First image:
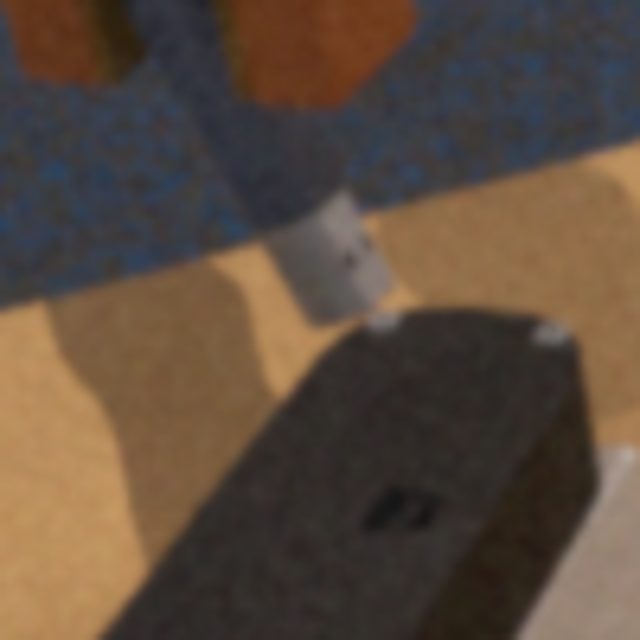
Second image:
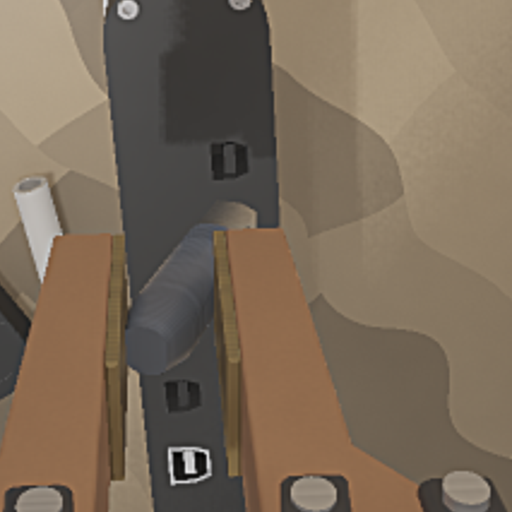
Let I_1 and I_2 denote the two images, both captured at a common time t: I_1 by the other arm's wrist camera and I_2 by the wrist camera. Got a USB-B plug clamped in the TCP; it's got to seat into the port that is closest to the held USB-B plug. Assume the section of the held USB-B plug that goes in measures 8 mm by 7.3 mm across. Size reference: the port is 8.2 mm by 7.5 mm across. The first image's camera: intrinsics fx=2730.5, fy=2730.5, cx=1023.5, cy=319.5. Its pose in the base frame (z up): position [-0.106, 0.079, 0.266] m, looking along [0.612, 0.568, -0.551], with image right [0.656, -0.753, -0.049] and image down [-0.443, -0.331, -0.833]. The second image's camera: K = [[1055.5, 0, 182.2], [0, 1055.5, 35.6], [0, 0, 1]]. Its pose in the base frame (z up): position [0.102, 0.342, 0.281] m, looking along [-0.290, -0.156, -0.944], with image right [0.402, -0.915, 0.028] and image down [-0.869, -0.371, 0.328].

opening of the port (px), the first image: [404, 510]
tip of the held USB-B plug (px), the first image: [357, 306]
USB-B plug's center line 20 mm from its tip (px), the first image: [263, 138]
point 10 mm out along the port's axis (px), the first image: [388, 436]
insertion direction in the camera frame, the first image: [0.05, 0.83, 0.55]
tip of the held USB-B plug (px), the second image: [237, 222]
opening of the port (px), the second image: [230, 160]
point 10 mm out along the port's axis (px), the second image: [233, 183]
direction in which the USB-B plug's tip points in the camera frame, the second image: [0.35, -0.26, 0.90]
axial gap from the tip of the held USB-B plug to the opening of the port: 26.1 mm
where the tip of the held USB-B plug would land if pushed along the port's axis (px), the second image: [227, 158]
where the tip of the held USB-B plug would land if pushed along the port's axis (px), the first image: [401, 507]
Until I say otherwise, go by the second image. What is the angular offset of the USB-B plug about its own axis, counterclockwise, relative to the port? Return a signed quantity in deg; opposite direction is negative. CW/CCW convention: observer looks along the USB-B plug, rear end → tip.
-3
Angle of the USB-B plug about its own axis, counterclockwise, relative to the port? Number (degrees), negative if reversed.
-3
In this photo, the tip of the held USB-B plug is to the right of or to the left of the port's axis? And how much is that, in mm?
0.5 mm left
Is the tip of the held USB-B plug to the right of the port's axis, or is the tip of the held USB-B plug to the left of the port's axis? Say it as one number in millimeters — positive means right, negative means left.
-0.5
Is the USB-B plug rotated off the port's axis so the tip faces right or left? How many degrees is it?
21° right
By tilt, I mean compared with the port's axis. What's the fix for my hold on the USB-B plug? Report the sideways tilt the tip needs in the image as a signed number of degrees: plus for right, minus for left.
-21°
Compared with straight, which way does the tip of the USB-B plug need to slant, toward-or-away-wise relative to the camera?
Toward the camera
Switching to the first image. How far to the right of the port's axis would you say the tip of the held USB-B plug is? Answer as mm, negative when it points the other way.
-0.2
